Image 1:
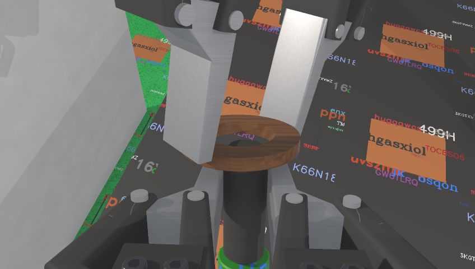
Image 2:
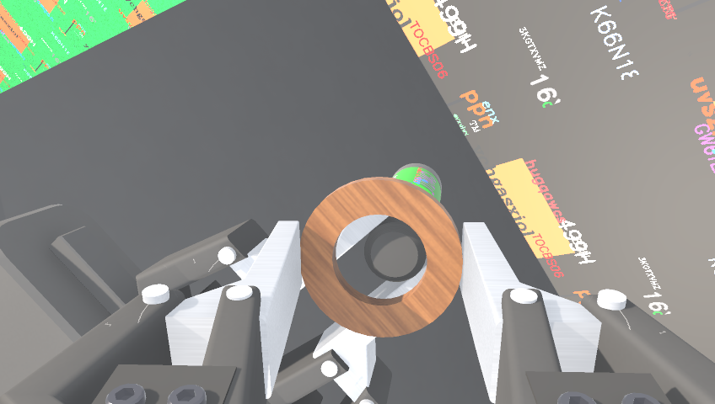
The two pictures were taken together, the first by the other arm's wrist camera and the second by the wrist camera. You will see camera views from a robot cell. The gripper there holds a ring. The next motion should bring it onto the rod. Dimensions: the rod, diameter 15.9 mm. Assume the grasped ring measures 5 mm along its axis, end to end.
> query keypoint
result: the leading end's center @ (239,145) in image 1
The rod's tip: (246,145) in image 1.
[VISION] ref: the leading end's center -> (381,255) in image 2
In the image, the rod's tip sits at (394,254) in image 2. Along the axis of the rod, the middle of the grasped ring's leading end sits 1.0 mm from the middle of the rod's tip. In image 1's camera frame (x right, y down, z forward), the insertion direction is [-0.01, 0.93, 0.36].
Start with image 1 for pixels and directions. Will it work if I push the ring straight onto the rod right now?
Yes. It's lined up and straight, so slide it straight on.
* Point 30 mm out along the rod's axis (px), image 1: (248,58)
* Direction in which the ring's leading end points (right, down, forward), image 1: [-0.01, 0.93, 0.36]
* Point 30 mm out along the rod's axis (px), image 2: (379,299)
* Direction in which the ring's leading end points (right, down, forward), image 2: [0.16, -0.21, 0.96]
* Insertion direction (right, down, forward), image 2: [0.16, -0.21, 0.96]
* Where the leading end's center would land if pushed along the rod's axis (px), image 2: (381,254)
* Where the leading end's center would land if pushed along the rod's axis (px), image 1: (239,148)
